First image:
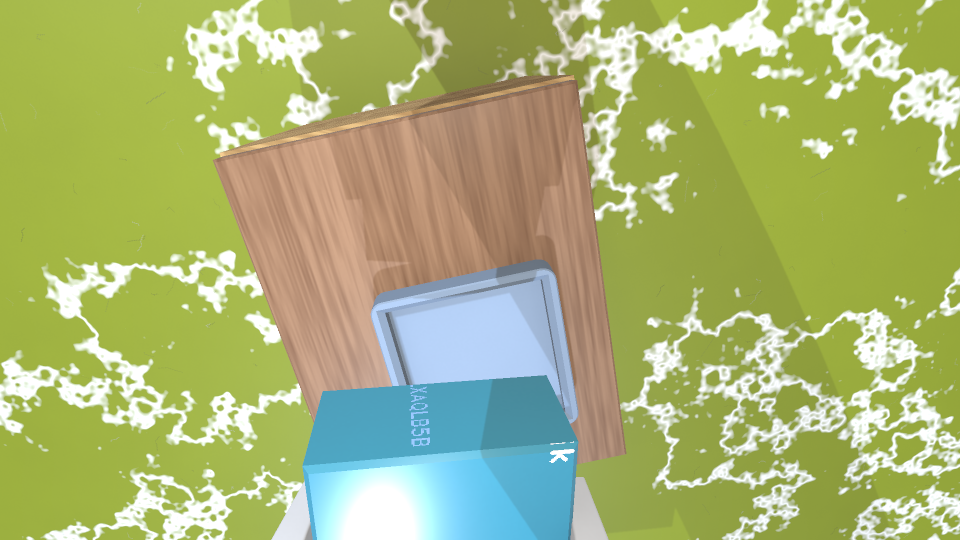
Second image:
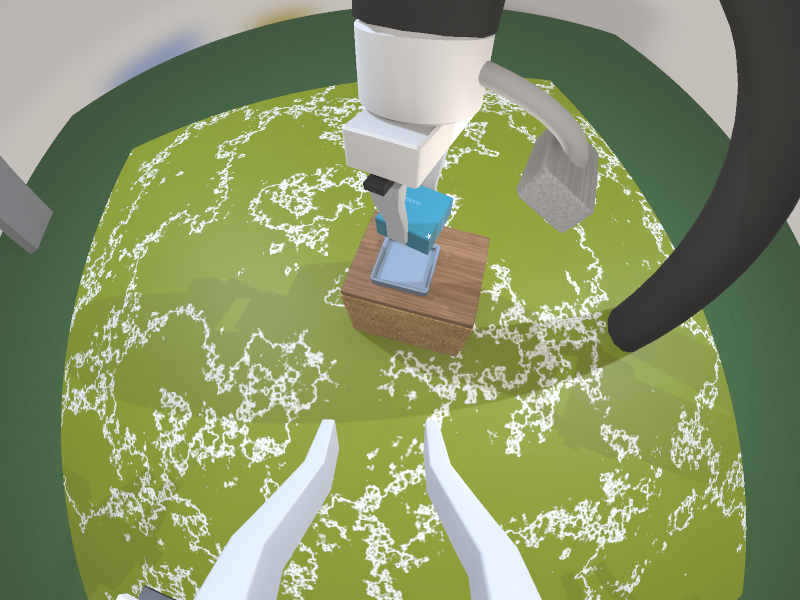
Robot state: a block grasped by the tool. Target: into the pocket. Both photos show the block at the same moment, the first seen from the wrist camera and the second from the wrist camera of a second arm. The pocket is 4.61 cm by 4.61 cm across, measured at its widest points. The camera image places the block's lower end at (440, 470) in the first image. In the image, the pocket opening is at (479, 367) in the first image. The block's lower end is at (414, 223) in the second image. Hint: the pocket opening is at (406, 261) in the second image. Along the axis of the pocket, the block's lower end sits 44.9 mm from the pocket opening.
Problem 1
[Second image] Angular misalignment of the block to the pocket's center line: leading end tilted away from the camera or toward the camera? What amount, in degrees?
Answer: Away, 4°
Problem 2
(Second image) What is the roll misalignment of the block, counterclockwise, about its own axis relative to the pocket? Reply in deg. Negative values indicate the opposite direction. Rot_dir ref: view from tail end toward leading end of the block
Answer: -12
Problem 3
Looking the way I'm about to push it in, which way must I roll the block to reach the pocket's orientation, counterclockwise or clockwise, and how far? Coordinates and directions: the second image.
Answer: Counterclockwise, 12°.
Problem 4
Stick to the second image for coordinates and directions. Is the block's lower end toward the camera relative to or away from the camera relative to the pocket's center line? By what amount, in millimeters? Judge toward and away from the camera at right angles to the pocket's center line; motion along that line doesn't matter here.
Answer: Away, 9.6 mm
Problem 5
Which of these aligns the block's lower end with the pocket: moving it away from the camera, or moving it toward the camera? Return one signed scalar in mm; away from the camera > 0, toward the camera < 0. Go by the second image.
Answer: -9.6
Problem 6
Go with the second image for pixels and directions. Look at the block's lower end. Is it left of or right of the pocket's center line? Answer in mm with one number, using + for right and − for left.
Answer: +6.1
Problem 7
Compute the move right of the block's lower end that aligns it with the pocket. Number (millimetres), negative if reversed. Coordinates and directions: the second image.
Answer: -6.1
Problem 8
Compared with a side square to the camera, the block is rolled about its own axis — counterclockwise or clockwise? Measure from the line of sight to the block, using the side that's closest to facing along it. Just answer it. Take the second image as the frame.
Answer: Clockwise
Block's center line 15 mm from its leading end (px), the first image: (445, 525)
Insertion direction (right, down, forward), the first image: [-0.06, -0.34, 0.94]
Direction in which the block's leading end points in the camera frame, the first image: [-0.13, -0.33, 0.93]
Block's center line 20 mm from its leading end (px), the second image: (415, 209)
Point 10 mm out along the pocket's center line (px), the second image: (406, 255)
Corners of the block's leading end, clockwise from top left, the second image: (403, 196), (449, 214), (427, 254), (379, 233)
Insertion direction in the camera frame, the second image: [0.00, 0.41, 0.91]
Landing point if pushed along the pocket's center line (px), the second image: (413, 252)
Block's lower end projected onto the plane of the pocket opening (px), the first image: (442, 364)
